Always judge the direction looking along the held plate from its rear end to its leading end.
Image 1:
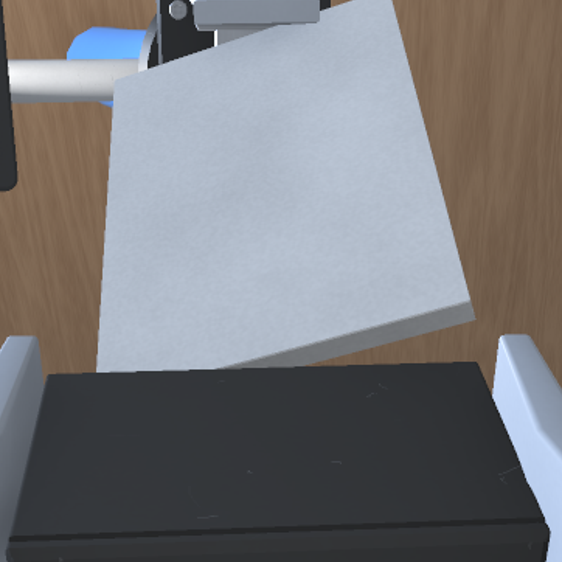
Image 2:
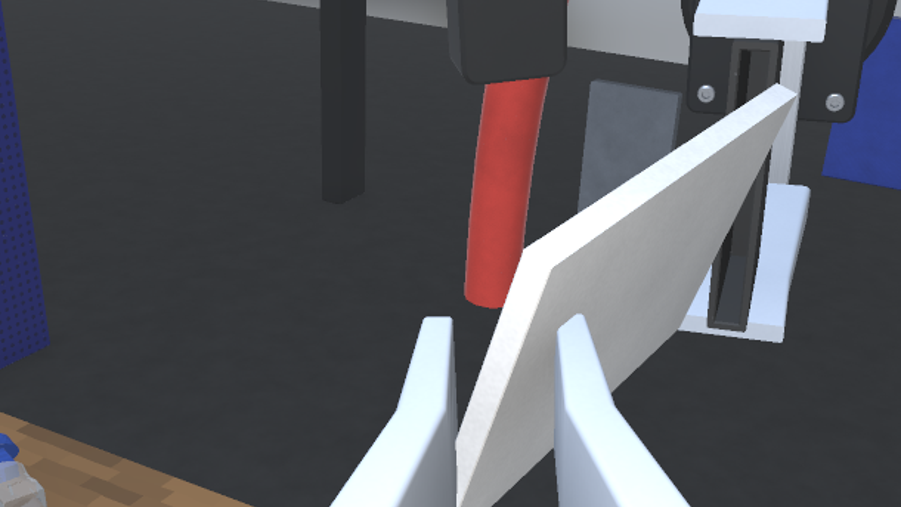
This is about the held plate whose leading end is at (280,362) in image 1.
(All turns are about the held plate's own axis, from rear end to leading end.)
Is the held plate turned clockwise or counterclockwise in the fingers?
Clockwise

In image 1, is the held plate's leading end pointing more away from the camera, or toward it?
Toward

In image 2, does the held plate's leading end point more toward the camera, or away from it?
Away
